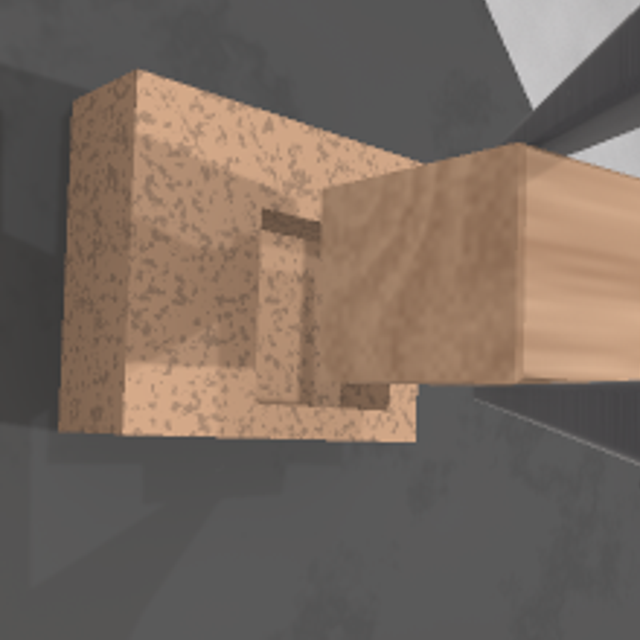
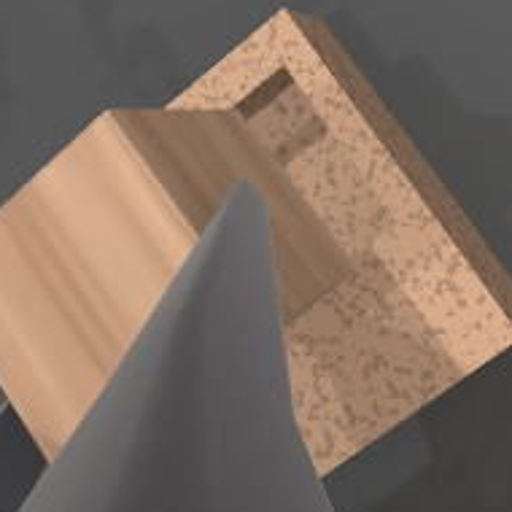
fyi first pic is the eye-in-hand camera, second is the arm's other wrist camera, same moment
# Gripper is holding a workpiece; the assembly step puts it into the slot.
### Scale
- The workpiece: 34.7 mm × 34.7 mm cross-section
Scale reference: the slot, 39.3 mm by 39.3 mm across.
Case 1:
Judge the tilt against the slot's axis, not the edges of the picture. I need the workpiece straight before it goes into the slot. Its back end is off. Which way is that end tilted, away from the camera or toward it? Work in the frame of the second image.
Toward the camera.

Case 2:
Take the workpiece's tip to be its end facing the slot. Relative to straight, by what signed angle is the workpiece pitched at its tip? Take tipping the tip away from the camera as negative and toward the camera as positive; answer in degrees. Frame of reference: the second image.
-2°

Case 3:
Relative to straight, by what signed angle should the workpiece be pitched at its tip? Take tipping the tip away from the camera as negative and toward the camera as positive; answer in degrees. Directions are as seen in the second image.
+2°

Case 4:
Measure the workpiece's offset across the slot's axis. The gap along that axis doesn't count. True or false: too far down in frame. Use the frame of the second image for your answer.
True

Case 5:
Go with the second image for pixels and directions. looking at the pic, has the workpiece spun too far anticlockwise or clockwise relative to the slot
anticlockwise
